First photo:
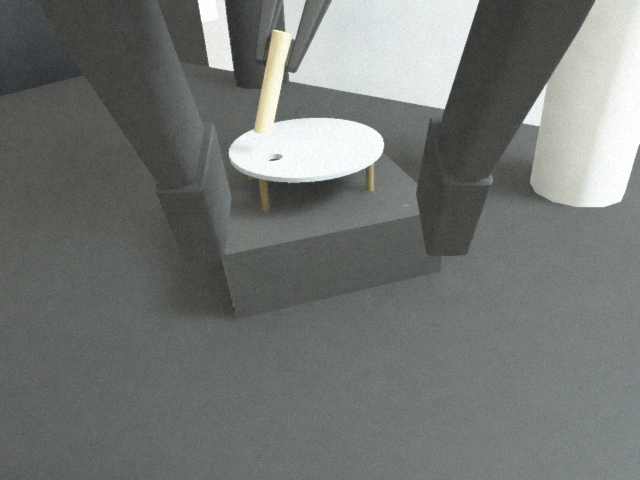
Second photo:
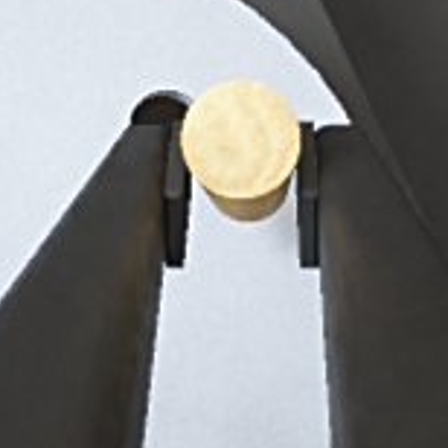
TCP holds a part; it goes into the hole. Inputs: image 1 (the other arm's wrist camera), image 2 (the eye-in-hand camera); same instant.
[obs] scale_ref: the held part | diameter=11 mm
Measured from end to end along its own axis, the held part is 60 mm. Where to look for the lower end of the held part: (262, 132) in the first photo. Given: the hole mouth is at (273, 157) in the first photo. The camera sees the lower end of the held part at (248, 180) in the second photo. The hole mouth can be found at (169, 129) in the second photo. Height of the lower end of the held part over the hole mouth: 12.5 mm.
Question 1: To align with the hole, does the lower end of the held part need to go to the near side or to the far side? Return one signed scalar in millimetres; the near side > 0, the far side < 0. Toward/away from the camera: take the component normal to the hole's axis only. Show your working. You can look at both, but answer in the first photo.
The first photo: bottom at (262, 132), hole at (273, 157)
The second photo: bottom at (248, 180), hole at (169, 129)
Let g be the gap along the axis, d the offset away from the first photo's camera, and s the offset to the right in the first photo
s ≈ -5.2 mm
In the first photo it looks 15.9 mm out along the axis: 0.92 g + 0.38 d = 15.9
In the second photo it looks 12.3 mm across the axis (right is positive): 0.81 d - 0.59 s = 12.3
Solving: g = 12.6 mm, d = 11.4 mm
Answer: 11.4
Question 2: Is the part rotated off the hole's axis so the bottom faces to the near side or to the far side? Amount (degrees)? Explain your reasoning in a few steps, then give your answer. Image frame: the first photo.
If it were straight, the part would be seen about 70° from end-on
It's seen about 76° from end-on
Its rear end leans 76 - 70 = 6° to the far side, so its bottom points to the near side
Answer: near side, 6 degrees
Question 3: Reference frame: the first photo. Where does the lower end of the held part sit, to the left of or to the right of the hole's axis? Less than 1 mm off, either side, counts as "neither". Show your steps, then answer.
Bottom at (262, 132), hole at (273, 157)
Gap along the axis ≈ 12.5 mm
Pushed straight in, it lands at (264, 151)
Its miss has a component of 8.3 px left
Scale that way ≈ 1.6 px/mm
Offset = 8.3 / 1.6 = 5.2 mm
Answer: left
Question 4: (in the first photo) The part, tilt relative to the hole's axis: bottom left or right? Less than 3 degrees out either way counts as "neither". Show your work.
Bottom at (262, 132)
50 mm back along its center line: (278, 49)
If it were straight, that would be at (252, 49)
The difference has a component of 26.0 px right
At about 1.73 px/mm, that's 26.0 / 1.73 = 15.0 mm
Its rear end leans asin(15.0 / 50) = 17° that way, so its bottom points left
Answer: left
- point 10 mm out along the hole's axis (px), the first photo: (272, 141)
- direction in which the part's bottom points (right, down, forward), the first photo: [-0.23, 0.88, 0.41]
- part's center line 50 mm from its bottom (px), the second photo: (242, 147)
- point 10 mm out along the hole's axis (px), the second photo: (185, 110)
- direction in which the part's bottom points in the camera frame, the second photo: [0.01, 0.21, 0.98]
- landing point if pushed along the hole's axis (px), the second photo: (224, 200)
